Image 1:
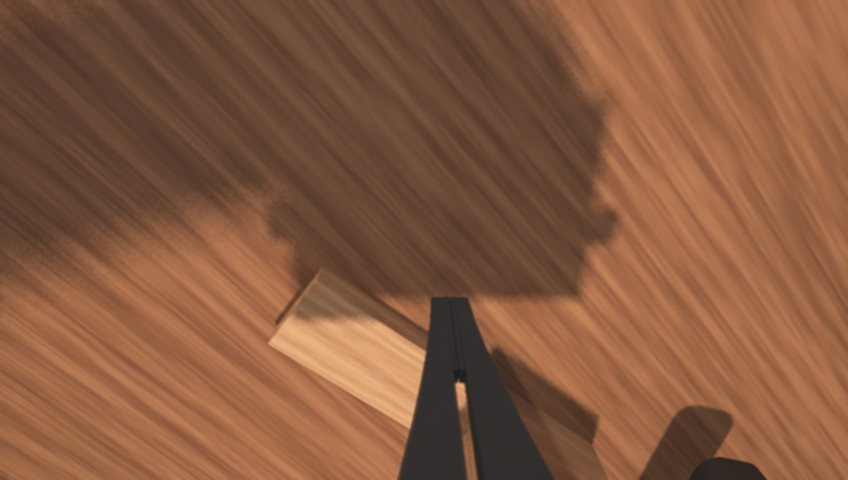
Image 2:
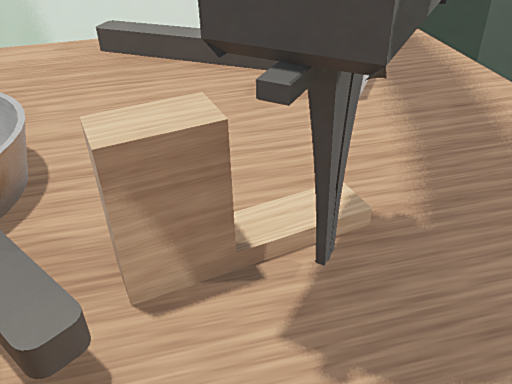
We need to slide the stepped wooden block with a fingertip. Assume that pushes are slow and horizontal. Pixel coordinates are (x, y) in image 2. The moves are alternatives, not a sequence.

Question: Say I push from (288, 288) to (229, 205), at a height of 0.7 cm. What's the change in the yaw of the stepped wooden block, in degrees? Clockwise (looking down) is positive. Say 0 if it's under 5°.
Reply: -44

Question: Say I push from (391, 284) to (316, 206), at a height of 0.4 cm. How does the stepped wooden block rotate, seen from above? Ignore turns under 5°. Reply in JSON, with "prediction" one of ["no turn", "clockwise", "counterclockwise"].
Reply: {"prediction": "counterclockwise"}

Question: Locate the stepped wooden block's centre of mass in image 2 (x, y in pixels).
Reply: (190, 204)
